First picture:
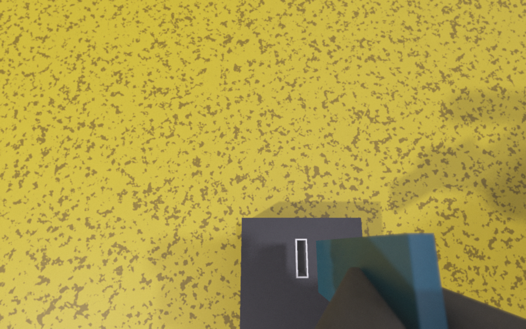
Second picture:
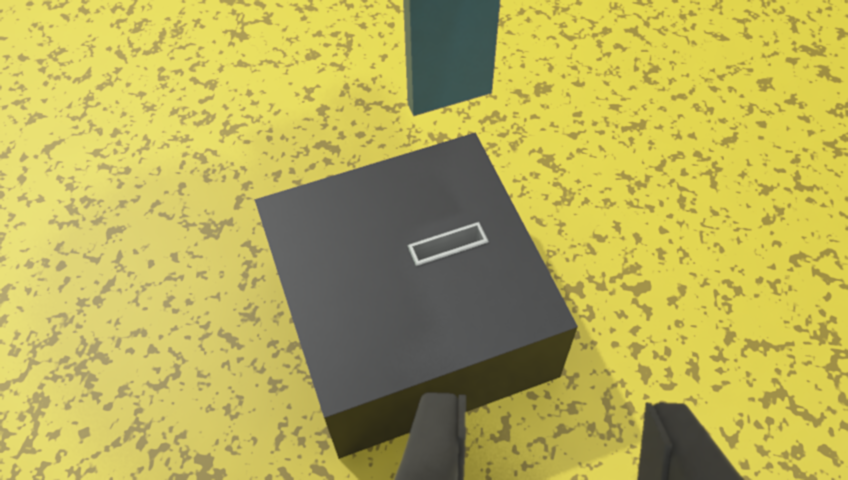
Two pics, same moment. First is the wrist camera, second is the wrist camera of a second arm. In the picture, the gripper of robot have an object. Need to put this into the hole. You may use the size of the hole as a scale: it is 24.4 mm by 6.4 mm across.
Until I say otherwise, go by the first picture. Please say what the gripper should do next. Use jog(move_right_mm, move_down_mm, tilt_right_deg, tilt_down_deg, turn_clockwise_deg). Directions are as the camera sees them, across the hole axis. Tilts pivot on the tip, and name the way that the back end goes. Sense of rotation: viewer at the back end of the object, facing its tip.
jog(0.0, -0.4, 0, 0, 0)
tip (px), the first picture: (321, 265)
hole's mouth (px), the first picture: (301, 258)
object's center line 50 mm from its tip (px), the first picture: (353, 276)
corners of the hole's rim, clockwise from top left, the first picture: (296, 240), (305, 240), (307, 276), (297, 276)
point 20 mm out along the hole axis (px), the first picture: (305, 259)
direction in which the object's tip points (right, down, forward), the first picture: [0.00, 0.26, 0.97]
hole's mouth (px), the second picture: (448, 242)
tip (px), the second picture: (450, 99)
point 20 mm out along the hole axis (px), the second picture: (448, 210)
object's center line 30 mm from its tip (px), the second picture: (452, 13)
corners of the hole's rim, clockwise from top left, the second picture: (411, 246), (477, 225), (484, 239), (418, 261)
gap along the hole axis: 73.7 mm
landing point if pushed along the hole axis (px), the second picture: (446, 243)
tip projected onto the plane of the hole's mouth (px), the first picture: (301, 258)
